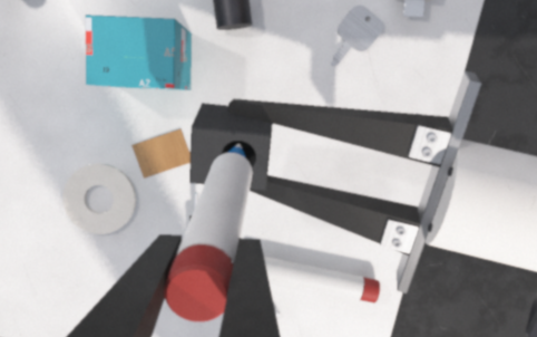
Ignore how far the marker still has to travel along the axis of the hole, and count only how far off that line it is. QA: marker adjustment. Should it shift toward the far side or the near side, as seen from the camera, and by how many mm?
Far side, 8.6 mm
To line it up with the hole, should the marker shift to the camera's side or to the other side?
the other side
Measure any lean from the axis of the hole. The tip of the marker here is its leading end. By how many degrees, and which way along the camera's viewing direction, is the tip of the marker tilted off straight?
5° away from the camera
